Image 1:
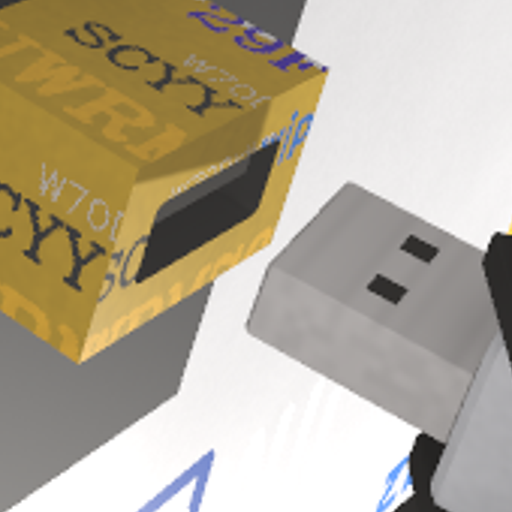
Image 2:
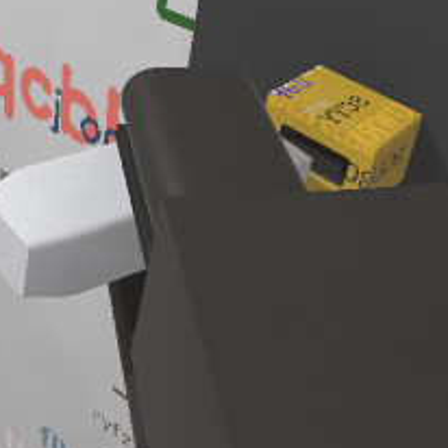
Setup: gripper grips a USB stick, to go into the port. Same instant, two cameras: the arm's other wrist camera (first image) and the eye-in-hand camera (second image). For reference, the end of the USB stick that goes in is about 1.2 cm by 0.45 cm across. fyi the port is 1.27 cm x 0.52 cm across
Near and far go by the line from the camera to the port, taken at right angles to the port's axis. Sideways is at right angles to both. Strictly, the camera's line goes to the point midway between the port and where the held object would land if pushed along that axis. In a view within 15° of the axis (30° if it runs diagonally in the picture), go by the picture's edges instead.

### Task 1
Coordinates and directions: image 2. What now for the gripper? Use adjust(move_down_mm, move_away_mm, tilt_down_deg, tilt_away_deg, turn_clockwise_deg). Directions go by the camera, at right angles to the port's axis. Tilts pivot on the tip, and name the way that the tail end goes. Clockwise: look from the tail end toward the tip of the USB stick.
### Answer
adjust(3.0, -0.7, 8, -4, 0)
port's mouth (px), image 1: (210, 209)
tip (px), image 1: (296, 252)
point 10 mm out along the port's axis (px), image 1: (364, 304)
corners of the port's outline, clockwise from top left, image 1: (158, 205), (282, 136), (257, 212), (132, 287)
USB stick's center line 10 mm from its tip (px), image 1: (462, 342)
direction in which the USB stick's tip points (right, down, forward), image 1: [-0.85, -0.40, 0.35]
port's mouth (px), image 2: (311, 155)
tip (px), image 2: (281, 150)
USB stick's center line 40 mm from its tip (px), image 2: (44, 231)
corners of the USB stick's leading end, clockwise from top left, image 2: (256, 117), (313, 157), (306, 184), (250, 143)
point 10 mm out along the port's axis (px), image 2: (271, 181)
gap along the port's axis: 0.0044 m
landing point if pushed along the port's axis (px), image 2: (298, 139)
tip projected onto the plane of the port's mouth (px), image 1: (231, 211)
